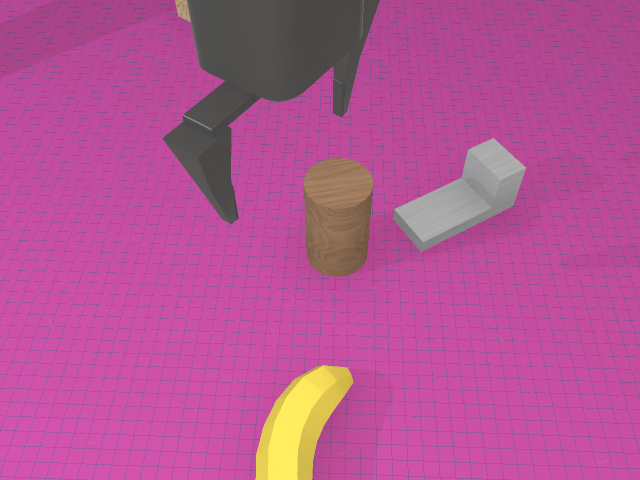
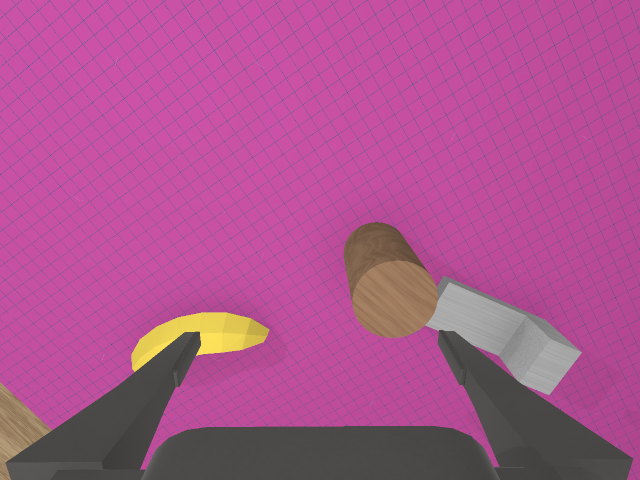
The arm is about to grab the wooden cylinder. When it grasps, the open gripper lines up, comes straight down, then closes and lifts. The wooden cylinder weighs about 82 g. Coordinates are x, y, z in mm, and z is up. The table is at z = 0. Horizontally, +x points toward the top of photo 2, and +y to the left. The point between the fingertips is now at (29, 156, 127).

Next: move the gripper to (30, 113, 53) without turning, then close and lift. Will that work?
Yes

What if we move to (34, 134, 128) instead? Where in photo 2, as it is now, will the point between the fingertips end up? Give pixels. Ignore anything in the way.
(371, 328)

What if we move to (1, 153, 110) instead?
(326, 369)

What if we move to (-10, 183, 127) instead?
(260, 413)

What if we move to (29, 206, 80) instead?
(227, 290)
